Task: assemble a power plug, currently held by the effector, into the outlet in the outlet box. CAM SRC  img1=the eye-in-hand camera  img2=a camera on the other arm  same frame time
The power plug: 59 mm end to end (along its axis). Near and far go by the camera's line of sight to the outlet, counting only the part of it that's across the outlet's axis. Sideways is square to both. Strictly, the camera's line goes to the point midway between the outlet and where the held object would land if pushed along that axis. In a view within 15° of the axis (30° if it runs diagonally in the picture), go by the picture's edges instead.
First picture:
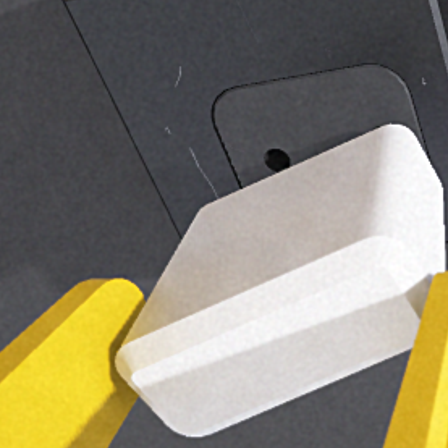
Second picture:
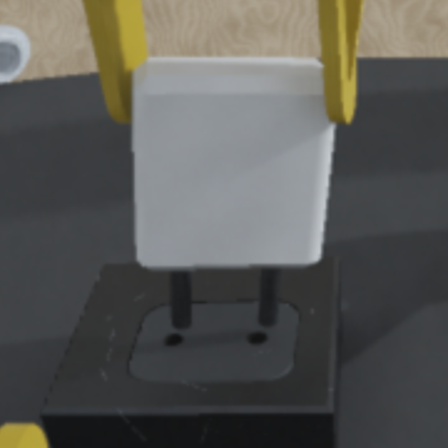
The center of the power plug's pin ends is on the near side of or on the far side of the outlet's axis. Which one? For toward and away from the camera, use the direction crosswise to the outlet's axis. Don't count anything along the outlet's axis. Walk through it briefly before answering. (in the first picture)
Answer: The first picture: leading end at (334, 157), outlet at (326, 152)
The second picture: leading end at (224, 324), outlet at (214, 338)
Let g be the gap along the axis, d the offset away from the first picture's camera, and s the offset to the right in the first picture
s ≈ 1.7 mm
In the first picture it looks 0.0 mm out along the axis: 0.48 g + 0.88 d - 0.01 s = 0.0
In the second picture it looks 2.8 mm out along the axis: 0.81 g - 0.31 d - 0.5 s = 2.8
Solving: g = 3.7 mm, d = -2.0 mm
Answer: Near side
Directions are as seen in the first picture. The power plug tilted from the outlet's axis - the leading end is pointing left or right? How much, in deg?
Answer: Left, 6 degrees
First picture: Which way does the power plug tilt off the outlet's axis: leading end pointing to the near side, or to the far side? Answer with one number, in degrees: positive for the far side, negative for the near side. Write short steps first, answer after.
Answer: Leading end at (334, 157)
50 mm back along its center line: (292, 310)
If it were straight, that would be at (237, 323)
The difference has a component of 33.7 px to the near side
At about 6.27 px/mm, that's 33.7 / 6.27 = 5.4 mm
Its back end leans asin(5.4 / 50) = 6° that way, so its leading end points to the far side
Answer: 6
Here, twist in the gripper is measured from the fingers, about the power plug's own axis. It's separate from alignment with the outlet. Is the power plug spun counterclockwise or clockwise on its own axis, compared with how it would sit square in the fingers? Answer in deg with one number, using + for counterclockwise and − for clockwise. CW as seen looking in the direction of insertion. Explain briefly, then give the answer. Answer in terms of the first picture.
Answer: Across its leading end, its midline runs from (277, 183) to (392, 131)
Square in the fingers, that would run from (268, 162) to (399, 152)
So it's rolled about 21° counterclockwise
Answer: 21
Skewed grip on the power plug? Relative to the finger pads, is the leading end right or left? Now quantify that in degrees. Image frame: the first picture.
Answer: Left, 8 degrees
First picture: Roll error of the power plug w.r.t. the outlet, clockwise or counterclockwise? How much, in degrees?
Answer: Counterclockwise, 12 degrees
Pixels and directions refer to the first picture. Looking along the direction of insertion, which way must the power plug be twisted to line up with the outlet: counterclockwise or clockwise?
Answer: clockwise
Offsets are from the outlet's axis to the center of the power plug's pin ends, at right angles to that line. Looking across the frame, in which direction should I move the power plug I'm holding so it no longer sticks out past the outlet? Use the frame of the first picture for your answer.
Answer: To the left.
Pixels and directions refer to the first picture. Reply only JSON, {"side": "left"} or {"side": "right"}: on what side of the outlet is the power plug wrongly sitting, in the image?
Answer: {"side": "right"}
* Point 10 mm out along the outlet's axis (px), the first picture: (311, 175)
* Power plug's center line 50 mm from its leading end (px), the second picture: (232, 110)
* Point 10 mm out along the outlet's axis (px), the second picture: (208, 301)
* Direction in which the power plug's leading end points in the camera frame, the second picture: [-0.06, 0.75, 0.66]
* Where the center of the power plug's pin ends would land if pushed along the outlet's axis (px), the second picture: (226, 338)
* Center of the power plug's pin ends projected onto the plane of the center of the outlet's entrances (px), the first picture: (339, 148)
